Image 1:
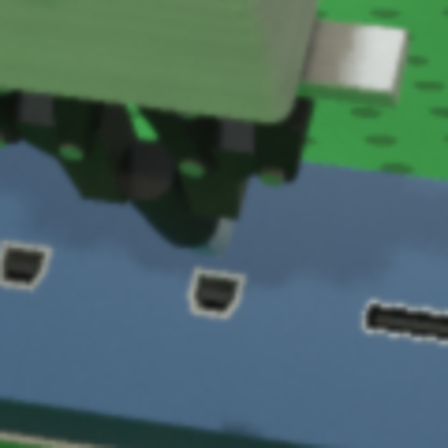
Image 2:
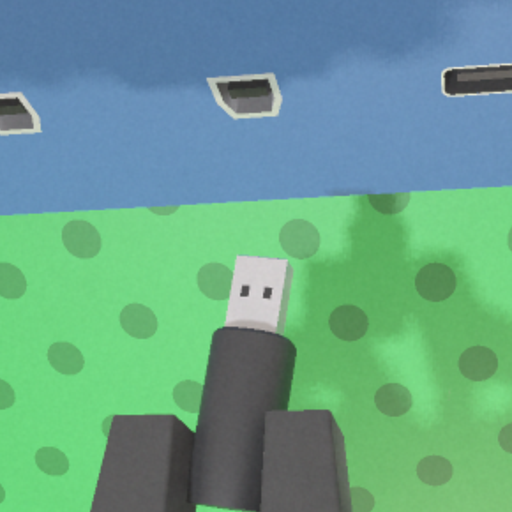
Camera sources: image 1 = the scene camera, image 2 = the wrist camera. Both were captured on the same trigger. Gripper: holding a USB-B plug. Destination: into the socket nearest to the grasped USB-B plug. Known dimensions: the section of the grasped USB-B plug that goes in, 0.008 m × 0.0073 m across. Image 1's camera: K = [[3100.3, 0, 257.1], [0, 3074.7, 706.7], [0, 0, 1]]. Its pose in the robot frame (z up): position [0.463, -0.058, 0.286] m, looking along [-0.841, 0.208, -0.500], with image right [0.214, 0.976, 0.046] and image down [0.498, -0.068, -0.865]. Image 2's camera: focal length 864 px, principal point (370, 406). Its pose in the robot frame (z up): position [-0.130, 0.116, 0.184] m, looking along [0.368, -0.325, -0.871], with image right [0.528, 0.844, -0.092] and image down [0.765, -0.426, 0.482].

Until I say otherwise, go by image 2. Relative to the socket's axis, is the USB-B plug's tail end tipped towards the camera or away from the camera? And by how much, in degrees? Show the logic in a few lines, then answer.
If it were straight, the USB-B plug would be seen about 62° from end-on
It's seen about 72° from end-on
Its tail end leans 72 - 62 = 10° away from the camera, so its tip points towards the camera
=> Away, 10 deg
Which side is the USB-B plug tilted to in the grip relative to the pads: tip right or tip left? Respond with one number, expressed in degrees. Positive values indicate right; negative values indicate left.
8
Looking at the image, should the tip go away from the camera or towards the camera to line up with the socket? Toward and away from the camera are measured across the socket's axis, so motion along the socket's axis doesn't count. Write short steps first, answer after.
Image 2: tip at (268, 264), socket at (248, 97)
Image 1: tip at (211, 238), socket at (215, 294)
Let g be the gap along the axis, d the offset away from image 2's camera, and s the offset to the right in image 2
s ≈ 5.0 mm
In image 2 it looks 24.2 mm out along the axis: 0.78 g + 0.62 d - 0.01 s = 24.2
In image 1 it looks 10.7 mm out along the axis: 0.47 g - 0.61 d - 0.63 s = 10.7
Solving: g = 30.5 mm, d = 0.8 mm
=> Towards
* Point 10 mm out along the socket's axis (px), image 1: (207, 272)
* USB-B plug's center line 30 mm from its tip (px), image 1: (161, 184)
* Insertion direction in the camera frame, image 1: [0.14, 0.33, 0.93]
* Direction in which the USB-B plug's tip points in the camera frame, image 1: [0.31, 0.21, 0.93]
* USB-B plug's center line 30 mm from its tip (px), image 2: (236, 454)
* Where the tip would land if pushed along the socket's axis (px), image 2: (277, 103)
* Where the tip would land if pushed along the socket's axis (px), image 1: (233, 306)
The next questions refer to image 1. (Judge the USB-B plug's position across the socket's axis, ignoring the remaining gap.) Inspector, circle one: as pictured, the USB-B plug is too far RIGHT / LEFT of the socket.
Right
